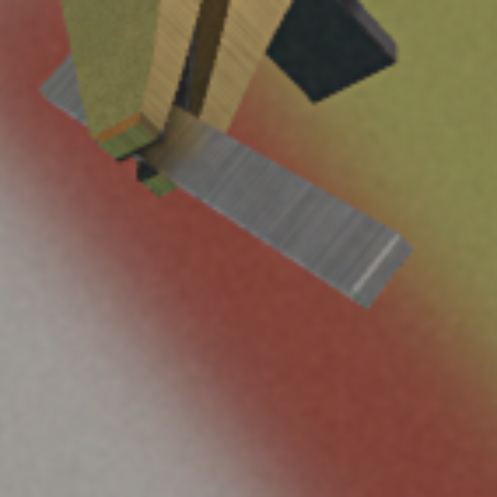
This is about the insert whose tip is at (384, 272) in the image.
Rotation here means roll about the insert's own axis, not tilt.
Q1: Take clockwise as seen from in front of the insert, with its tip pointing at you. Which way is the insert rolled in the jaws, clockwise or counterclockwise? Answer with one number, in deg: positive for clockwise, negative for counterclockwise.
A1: 0
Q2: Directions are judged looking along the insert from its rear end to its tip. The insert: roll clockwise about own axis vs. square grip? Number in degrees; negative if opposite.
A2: 0
